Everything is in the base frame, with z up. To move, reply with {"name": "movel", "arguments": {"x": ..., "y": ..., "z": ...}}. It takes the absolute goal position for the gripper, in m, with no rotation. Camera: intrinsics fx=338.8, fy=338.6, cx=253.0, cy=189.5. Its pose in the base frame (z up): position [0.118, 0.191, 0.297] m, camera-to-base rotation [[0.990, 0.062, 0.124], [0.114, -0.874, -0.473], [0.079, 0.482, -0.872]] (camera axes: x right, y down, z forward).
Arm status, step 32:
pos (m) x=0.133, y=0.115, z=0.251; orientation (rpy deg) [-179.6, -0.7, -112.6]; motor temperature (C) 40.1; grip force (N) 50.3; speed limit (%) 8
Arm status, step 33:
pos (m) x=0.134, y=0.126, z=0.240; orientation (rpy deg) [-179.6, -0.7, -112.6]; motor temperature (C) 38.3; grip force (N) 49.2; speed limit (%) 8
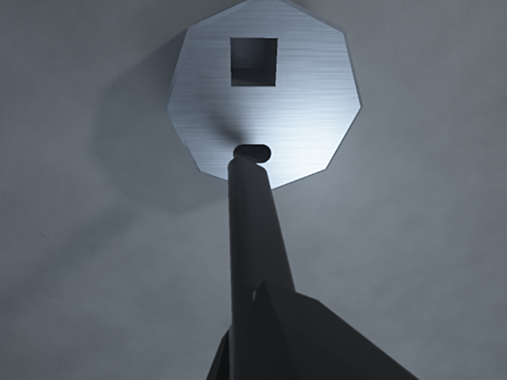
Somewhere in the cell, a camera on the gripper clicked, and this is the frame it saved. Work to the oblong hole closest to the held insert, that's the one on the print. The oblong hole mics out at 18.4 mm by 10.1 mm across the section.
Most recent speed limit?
8%
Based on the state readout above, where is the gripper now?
x=0.134, y=0.126, z=0.240
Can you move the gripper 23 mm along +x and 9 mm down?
{"name": "movel", "arguments": {"x": 0.157, "y": 0.126, "z": 0.231}}
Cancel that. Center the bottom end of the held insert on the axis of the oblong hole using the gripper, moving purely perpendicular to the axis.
{"name": "movel", "arguments": {"x": 0.137, "y": 0.127, "z": 0.240}}
